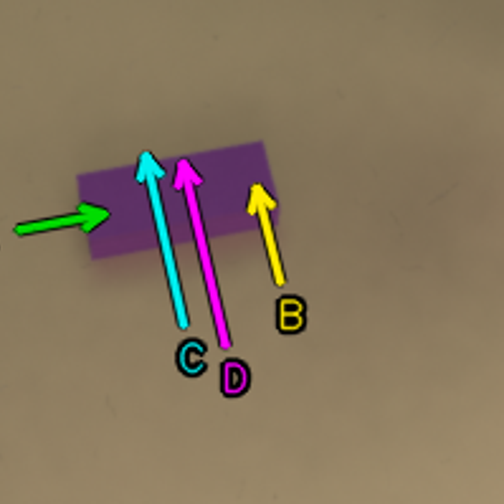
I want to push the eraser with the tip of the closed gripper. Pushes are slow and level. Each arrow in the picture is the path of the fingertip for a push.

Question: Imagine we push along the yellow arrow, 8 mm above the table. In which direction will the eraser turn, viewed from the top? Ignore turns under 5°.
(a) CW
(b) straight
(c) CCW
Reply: c
